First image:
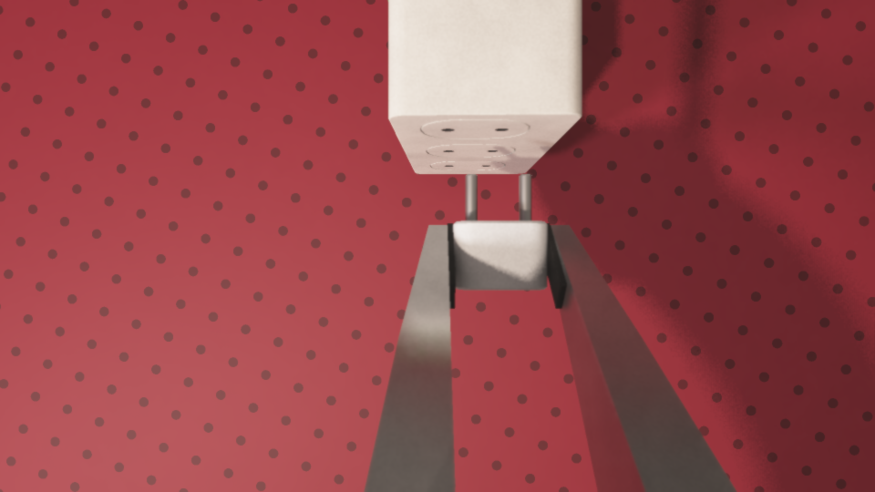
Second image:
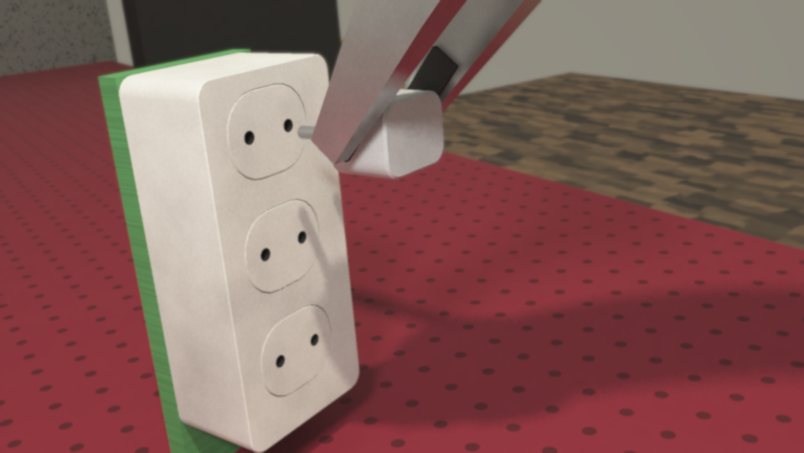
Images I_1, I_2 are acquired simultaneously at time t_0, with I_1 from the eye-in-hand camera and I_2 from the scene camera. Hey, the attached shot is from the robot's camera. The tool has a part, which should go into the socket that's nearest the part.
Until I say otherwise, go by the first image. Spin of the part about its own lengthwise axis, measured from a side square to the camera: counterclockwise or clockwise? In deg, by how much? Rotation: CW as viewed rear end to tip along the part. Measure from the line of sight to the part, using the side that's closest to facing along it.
Clockwise, 7 degrees

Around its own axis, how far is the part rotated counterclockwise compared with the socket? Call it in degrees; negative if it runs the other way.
-2

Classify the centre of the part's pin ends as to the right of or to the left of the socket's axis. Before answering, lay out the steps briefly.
Tip at (498, 174), socket at (474, 129)
Gap along the axis ≈ 16.0 mm
Pushed straight in, it lands at (498, 129)
Its miss has a component of 23.6 px right
Scale that way ≈ 2.84 px/mm
Offset = 23.6 / 2.84 = 8.3 mm
=> Right

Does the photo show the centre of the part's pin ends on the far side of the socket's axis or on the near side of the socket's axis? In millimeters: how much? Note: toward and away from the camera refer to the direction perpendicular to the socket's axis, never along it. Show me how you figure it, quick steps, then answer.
The first image: tip at (498, 174), socket at (474, 129)
The second image: tip at (319, 126), socket at (269, 131)
Let g be the gap along the axis, d the offset away from the first image's camera, and s the offset to the right in the first image
s ≈ 8.3 mm
In the first image it looks 15.5 mm out along the axis: 0.98 g + 0.22 d = 15.5
In the second image it looks -3.3 mm across the axis (down is positive): 0.94 d - 0.35 s = -3.3
Solving: g = 15.9 mm, d = -0.4 mm
=> Near side, 0.4 mm
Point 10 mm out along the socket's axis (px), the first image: (474, 158)
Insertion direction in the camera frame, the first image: [0.00, -1.00, 0.00]
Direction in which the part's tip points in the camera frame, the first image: [0.00, -1.00, 0.00]
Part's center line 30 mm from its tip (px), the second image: (390, 132)
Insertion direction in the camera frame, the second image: [-0.81, -0.13, 0.57]
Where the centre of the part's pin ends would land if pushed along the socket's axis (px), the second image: (285, 123)

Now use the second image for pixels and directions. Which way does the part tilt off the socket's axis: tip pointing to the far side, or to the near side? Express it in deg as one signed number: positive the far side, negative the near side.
0
